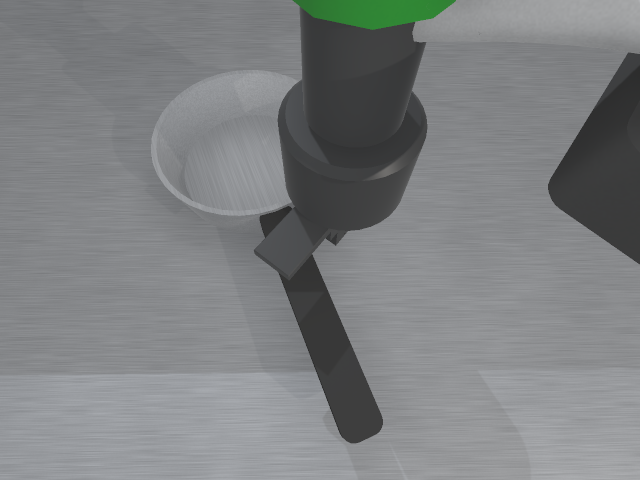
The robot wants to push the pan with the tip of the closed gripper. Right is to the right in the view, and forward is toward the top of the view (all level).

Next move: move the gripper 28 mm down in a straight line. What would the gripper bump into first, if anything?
The table
